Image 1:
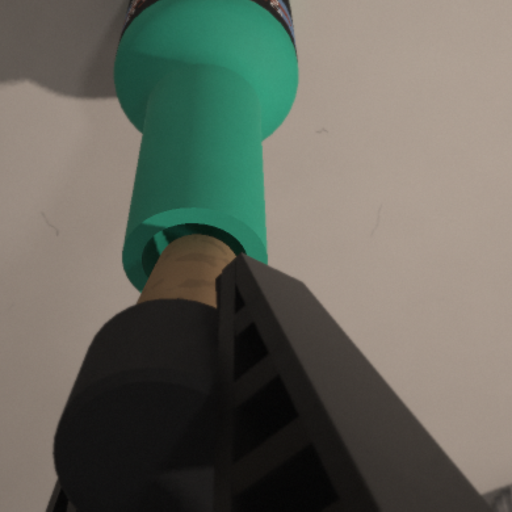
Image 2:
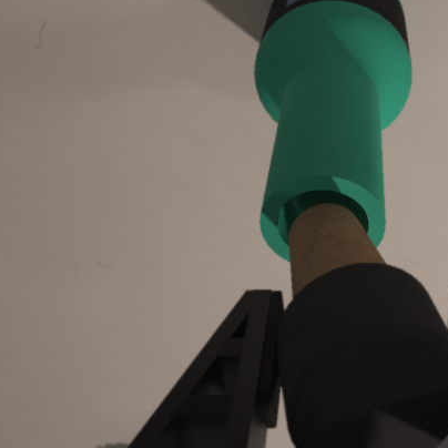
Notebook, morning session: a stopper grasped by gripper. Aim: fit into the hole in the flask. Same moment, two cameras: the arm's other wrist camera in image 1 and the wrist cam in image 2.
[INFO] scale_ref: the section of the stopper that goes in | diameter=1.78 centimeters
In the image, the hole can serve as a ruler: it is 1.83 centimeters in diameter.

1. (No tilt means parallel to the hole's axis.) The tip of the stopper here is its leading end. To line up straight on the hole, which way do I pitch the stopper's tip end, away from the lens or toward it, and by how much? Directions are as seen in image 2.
Toward the lens, 14°
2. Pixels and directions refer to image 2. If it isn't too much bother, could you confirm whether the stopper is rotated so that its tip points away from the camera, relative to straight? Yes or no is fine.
Yes
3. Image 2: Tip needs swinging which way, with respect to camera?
Toward the camera.
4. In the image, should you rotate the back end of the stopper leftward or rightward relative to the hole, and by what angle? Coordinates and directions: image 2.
Leftward, 11°
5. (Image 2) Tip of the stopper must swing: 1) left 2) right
2
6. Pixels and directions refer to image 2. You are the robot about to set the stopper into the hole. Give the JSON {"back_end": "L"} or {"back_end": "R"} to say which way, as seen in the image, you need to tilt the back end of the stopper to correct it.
{"back_end": "L"}
